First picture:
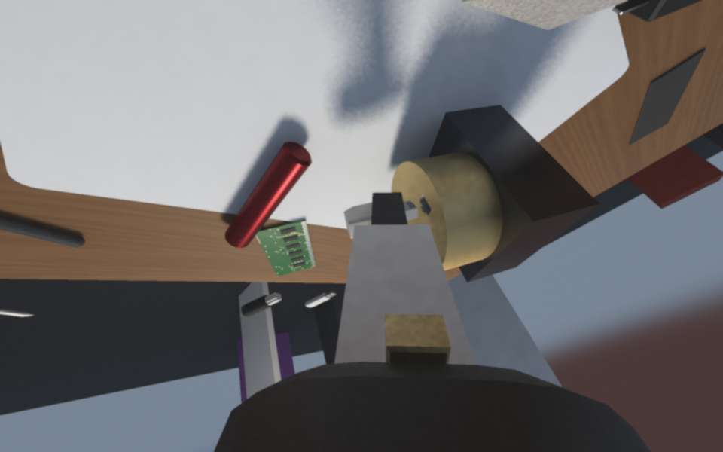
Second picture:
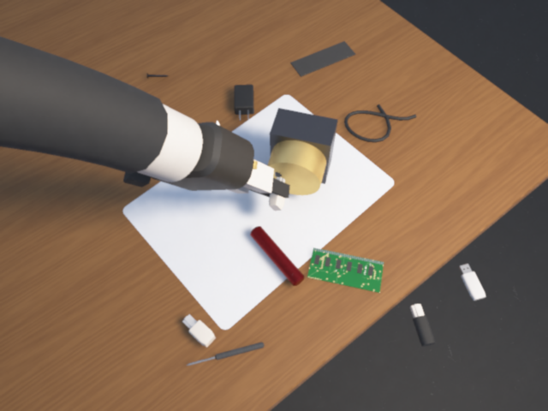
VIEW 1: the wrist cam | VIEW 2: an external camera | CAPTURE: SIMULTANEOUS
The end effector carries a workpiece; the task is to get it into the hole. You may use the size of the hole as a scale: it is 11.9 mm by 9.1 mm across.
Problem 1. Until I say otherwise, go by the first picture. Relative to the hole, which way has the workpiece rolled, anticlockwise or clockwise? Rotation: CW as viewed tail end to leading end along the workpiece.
Anticlockwise

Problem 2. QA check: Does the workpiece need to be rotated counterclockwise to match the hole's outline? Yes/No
No

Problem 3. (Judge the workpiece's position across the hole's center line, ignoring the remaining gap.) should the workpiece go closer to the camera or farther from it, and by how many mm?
closer to the camera, 6 mm

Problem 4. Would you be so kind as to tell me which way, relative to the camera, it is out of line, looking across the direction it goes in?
Away from the camera

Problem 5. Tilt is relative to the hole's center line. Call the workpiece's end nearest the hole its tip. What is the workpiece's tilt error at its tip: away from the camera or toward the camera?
The tip is off by 6° toward the camera.

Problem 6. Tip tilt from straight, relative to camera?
6° toward the camera.
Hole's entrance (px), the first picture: (425, 204)
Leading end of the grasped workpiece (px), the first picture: (414, 208)
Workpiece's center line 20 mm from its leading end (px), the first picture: (383, 216)
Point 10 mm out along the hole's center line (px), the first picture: (410, 208)
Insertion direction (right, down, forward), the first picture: [0.95, -0.21, 0.23]
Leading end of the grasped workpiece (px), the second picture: (280, 179)
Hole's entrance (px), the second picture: (277, 174)
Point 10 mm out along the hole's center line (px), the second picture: (275, 180)
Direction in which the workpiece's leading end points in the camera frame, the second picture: [0.17, -0.89, 0.43]
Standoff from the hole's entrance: 4 mm
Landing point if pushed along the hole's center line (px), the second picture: (281, 176)
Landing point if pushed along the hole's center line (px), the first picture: (421, 207)
